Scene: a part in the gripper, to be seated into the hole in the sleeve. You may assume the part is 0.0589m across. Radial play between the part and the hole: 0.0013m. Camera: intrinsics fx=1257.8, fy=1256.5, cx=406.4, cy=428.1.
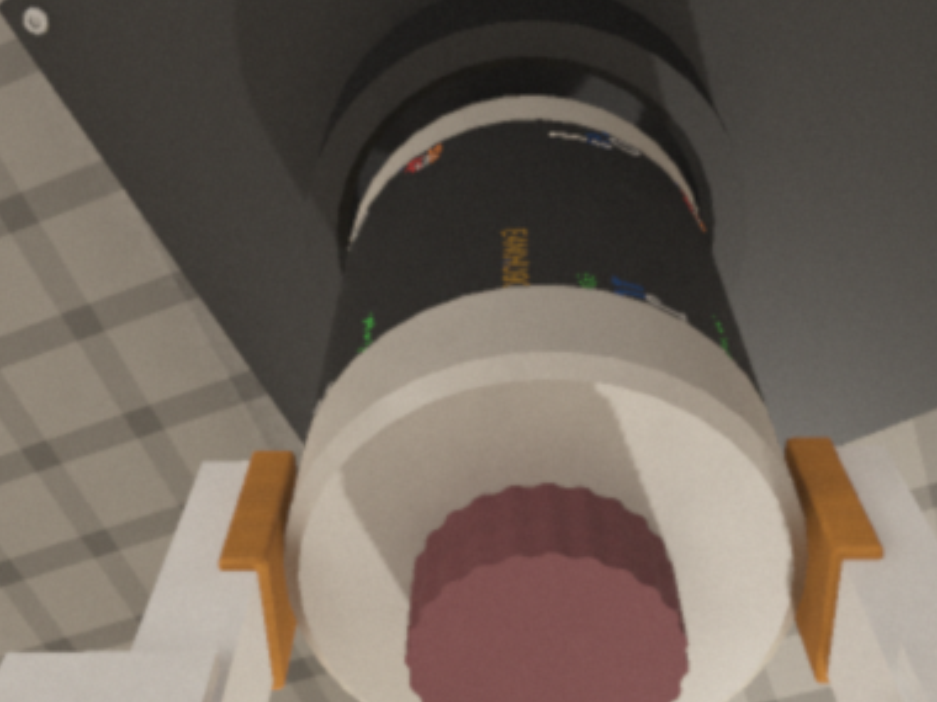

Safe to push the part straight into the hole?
Yes. It's lined up and straight, so push it straight in.
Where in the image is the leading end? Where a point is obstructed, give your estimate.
[524, 263]
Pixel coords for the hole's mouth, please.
[523, 243]
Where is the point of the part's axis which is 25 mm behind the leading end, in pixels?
[528, 333]
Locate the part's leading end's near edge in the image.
[514, 105]
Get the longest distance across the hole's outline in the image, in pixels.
354
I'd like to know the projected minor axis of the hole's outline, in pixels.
322
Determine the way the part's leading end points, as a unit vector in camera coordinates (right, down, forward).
[0.06, -0.54, 0.84]
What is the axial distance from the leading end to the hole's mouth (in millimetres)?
7.8
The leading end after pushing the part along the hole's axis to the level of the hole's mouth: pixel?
[523, 243]
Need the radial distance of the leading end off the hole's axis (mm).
0.0
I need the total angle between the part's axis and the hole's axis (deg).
0
